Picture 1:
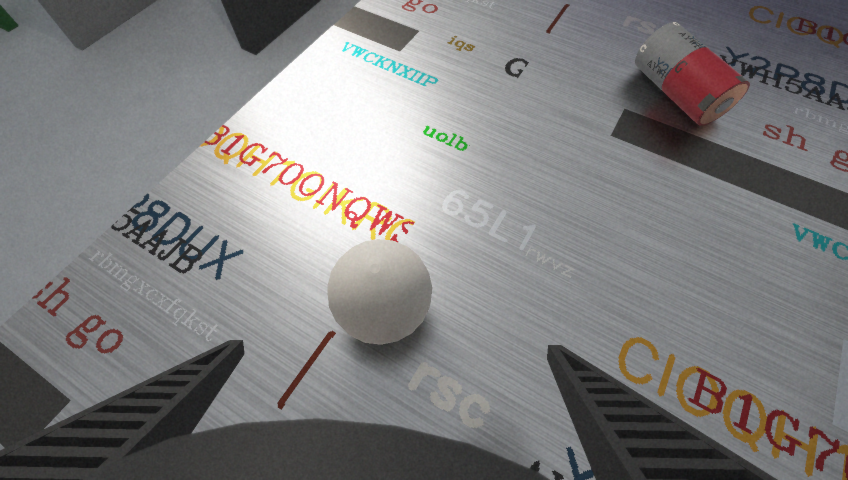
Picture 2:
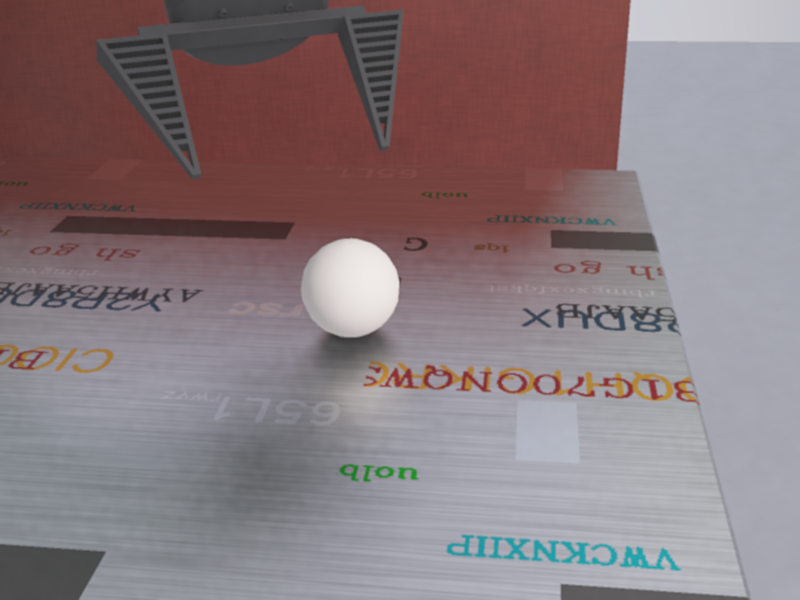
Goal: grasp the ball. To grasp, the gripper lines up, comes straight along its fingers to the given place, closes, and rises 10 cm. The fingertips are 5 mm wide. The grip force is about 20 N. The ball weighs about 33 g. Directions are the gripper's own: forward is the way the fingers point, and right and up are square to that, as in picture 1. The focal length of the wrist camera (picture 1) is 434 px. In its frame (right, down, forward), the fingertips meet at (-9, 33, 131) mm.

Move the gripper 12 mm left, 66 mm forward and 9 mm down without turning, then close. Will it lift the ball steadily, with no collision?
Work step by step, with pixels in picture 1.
Open fingertips: (279, 291) and (481, 294)
Their height above the table: 23 mm
Way in: clear.
The fingers overlap it by 23 mm from their tips.
Width at the pads: 46 mm
Once gripped, the pads press on it head-on.
Weight: about 33 g
Center of mass: (380, 290)
The pads can hold that.
Answer: Yes.

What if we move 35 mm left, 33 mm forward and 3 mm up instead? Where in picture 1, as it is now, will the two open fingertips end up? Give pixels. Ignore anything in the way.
(187, 295) and (432, 298)

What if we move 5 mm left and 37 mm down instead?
(240, 448) and (522, 453)
